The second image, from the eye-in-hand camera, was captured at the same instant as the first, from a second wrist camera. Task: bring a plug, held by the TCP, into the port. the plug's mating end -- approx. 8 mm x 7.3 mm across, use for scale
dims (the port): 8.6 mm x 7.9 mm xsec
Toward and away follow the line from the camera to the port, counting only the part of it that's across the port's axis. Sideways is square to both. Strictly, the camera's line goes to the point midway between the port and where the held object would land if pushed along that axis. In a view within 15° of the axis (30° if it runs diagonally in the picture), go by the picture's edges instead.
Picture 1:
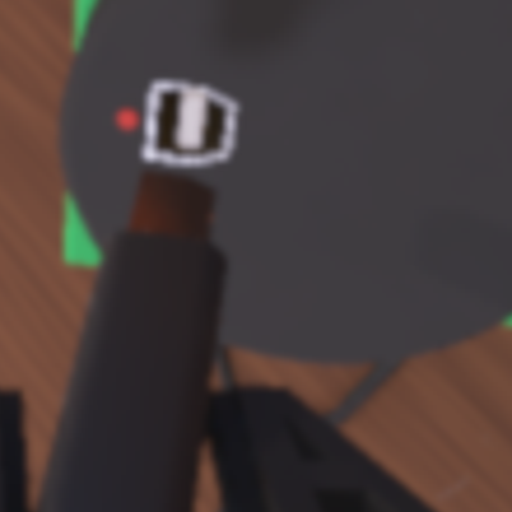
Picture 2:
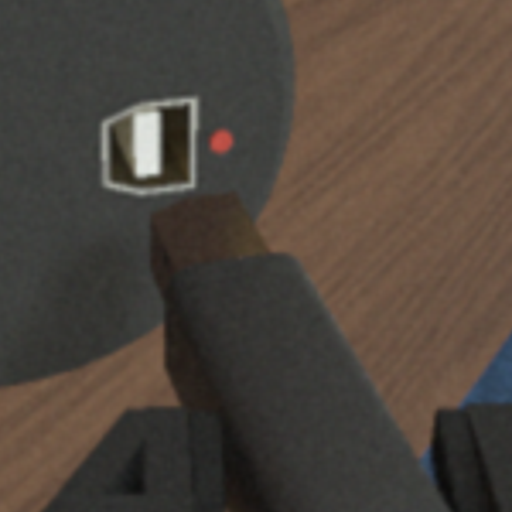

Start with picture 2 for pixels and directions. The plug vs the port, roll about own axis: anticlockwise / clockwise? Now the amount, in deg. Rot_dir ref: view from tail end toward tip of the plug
0.0 deg
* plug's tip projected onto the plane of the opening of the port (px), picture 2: (147, 149)
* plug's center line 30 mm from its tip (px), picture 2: (304, 457)

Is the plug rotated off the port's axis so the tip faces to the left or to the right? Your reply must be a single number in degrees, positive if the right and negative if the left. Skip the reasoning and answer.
0.0
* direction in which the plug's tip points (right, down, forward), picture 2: [-0.24, -0.48, 0.84]
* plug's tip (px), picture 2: (191, 236)
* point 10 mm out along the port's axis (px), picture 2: (177, 203)
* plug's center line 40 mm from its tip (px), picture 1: (118, 506)
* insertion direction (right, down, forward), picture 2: [-0.24, -0.48, 0.84]
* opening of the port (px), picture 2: (149, 148)
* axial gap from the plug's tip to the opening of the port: 15.4 mm
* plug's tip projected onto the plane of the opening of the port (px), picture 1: (192, 124)
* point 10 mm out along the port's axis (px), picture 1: (180, 176)
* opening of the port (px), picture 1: (190, 125)
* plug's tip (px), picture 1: (176, 206)
